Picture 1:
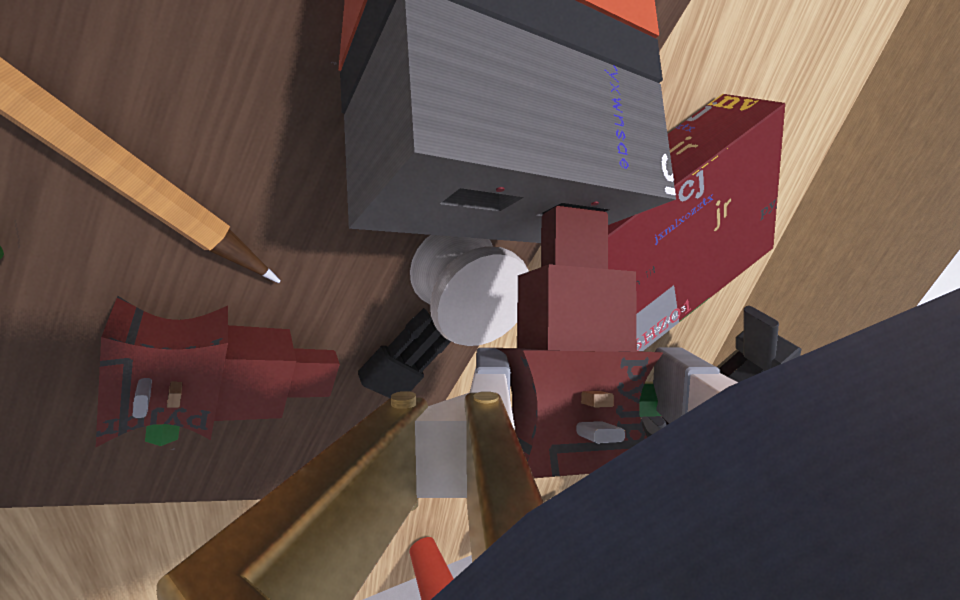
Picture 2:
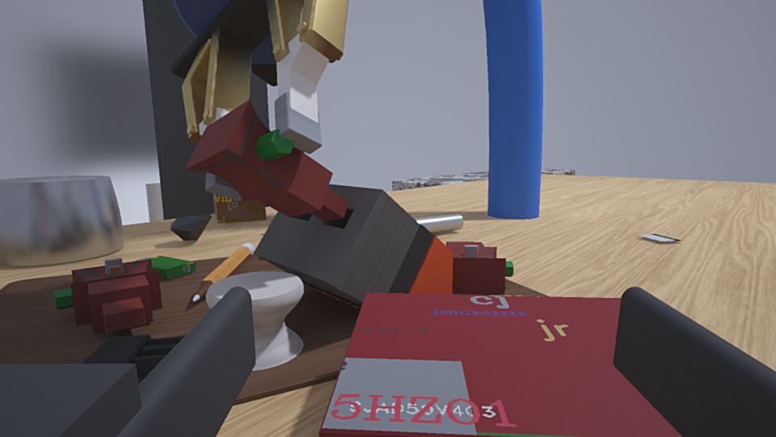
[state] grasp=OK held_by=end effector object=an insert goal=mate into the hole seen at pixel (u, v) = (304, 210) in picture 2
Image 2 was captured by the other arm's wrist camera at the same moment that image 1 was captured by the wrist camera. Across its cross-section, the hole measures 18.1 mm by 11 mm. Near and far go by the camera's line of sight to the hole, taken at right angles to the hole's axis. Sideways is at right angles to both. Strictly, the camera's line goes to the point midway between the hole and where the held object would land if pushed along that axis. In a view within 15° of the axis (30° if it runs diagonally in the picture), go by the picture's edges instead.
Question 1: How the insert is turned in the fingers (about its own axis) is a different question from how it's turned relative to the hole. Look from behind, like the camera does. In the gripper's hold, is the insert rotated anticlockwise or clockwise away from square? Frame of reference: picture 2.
It's rotated clockwise by 17 degrees.
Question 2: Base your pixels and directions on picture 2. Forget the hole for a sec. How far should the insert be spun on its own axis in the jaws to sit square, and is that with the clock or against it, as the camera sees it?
17 degrees against the clock
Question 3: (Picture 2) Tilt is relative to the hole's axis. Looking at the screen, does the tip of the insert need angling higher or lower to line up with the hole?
Lower
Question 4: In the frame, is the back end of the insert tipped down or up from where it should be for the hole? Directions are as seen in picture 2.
down
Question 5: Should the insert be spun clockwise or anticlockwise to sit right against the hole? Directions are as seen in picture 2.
clockwise
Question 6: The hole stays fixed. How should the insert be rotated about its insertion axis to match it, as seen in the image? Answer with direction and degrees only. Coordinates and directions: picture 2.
clockwise 13 degrees
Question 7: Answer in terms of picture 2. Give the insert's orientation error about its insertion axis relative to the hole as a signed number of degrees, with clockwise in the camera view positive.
-13°
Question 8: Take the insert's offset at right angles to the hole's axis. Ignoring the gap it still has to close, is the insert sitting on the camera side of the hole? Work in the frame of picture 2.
Yes
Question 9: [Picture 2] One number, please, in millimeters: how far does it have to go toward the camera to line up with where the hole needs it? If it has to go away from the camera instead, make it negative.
-27.3 mm
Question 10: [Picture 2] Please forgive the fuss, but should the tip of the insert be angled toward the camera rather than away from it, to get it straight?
No
